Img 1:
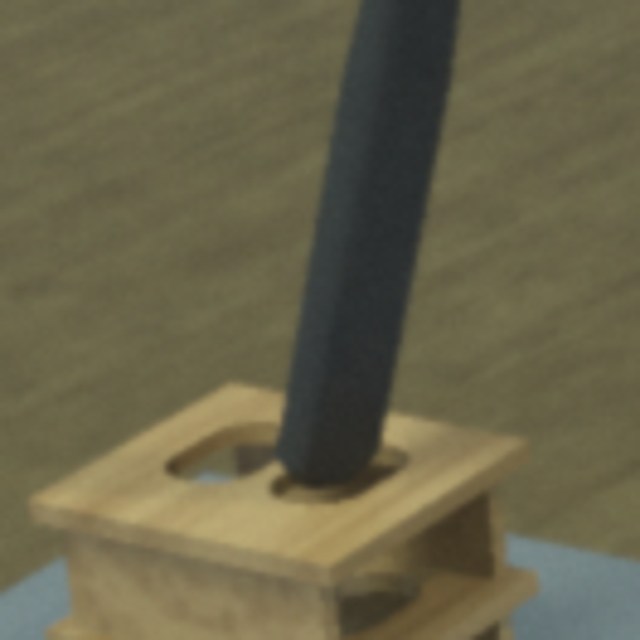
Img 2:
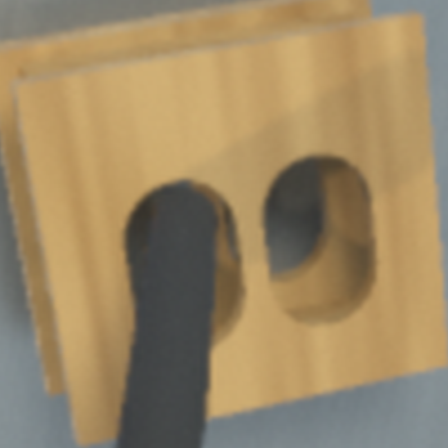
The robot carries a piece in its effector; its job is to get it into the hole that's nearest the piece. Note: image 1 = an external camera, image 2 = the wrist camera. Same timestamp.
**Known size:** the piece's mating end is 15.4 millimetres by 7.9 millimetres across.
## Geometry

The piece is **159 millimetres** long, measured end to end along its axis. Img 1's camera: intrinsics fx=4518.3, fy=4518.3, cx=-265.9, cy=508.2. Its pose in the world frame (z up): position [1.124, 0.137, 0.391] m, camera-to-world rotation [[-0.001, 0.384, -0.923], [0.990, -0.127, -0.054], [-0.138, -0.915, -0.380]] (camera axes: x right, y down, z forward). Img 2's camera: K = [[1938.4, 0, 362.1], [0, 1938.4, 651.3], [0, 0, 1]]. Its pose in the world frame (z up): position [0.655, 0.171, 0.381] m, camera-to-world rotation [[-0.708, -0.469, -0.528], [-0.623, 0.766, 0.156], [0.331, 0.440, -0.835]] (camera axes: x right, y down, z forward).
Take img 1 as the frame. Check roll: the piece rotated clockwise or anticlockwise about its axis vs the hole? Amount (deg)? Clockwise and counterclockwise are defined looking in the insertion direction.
clockwise, 17.6°
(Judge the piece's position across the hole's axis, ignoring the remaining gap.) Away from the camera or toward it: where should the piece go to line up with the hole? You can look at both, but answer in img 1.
Away from it
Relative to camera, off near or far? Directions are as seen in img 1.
Near
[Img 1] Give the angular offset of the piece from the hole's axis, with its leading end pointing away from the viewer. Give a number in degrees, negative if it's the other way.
10.1
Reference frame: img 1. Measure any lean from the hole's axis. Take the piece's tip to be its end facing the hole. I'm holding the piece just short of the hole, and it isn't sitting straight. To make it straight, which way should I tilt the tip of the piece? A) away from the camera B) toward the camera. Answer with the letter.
B
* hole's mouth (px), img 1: [339, 473]
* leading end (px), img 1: [323, 477]
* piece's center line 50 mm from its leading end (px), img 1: [384, 146]
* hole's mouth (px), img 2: [185, 268]
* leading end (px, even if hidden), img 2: [181, 240]
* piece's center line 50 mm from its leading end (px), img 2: [163, 400]
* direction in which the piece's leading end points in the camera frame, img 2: [-0.05, -0.50, 0.87]
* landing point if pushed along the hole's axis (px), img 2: [179, 238]
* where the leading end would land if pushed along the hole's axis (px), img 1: [323, 484]
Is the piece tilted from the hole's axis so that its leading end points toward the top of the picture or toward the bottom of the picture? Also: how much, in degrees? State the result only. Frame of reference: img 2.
up, 2.1°
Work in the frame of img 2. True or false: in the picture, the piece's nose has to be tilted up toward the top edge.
False
